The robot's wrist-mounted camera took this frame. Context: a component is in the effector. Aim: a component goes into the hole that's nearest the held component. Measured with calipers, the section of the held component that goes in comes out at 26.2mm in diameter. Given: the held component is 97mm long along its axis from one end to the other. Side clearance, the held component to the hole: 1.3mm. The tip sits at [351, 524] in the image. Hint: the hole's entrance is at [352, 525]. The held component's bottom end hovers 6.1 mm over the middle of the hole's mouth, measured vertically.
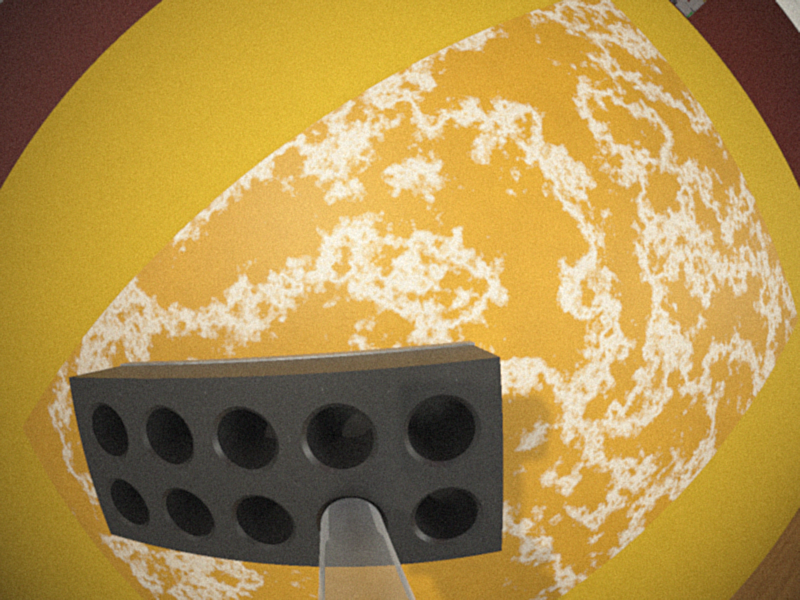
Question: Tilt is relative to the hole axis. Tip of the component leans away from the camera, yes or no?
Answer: Yes
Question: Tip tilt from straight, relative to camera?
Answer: 12.8° away from the camera.
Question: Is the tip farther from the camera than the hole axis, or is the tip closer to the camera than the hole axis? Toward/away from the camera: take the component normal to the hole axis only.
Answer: Closer
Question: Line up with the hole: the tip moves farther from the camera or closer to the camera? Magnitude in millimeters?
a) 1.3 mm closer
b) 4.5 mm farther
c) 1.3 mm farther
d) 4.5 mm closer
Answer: b
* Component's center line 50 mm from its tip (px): [362, 582]
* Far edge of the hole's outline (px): [348, 548]
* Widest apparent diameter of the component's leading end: 55 px
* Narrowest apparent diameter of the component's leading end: 47 px
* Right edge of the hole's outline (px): [383, 530]
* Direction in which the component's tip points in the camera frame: [-0.19, 0.20, 0.96]
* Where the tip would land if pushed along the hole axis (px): [352, 517]
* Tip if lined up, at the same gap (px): [350, 532]
